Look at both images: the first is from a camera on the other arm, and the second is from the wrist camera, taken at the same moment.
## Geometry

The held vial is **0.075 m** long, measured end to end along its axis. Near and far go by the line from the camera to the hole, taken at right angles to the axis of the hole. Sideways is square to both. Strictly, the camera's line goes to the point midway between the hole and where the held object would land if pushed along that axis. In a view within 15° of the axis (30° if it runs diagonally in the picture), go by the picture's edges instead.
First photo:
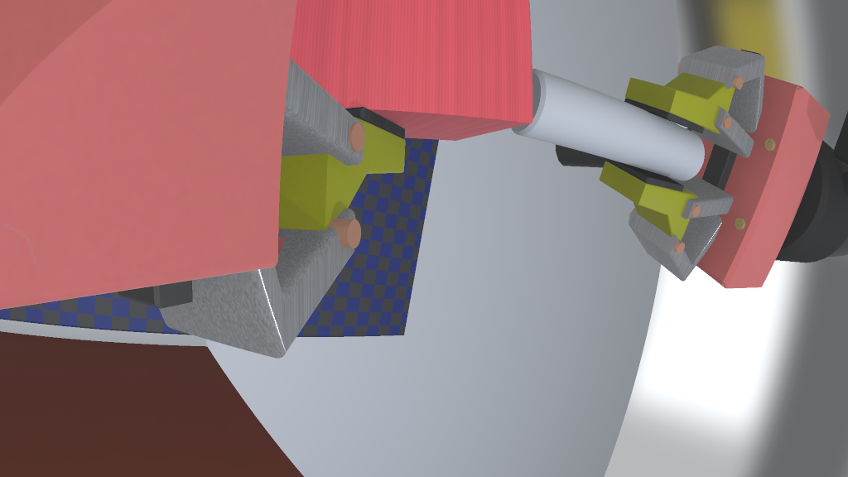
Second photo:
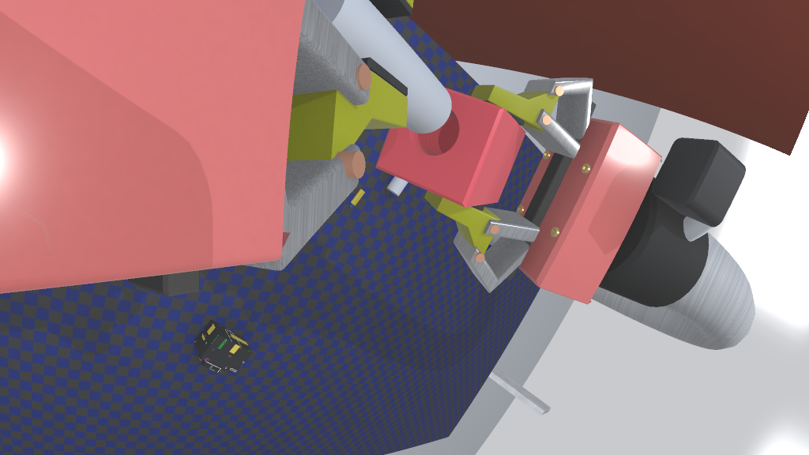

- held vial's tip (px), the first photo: (522, 100)
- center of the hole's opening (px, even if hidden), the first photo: (488, 72)
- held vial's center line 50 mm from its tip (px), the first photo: (643, 139)
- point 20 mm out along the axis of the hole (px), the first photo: (549, 83)
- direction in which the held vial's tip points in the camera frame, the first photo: [-0.94, -0.09, -0.33]
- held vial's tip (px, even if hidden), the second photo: (425, 107)
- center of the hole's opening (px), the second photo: (433, 129)
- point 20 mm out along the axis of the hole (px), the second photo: (413, 121)
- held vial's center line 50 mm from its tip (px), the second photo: (360, 50)
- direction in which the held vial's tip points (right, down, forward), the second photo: [0.36, 0.02, 0.93]
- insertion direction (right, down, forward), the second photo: [0.41, -0.09, 0.91]
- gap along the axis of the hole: 11.5 mm
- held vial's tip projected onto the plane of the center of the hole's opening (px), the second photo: (436, 113)
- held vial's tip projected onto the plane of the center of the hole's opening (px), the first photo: (486, 95)

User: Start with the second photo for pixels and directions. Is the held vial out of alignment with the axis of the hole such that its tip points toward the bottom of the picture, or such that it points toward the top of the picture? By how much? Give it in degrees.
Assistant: down, 7 degrees

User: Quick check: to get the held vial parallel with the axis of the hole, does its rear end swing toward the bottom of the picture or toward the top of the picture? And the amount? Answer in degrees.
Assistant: down, 7 degrees
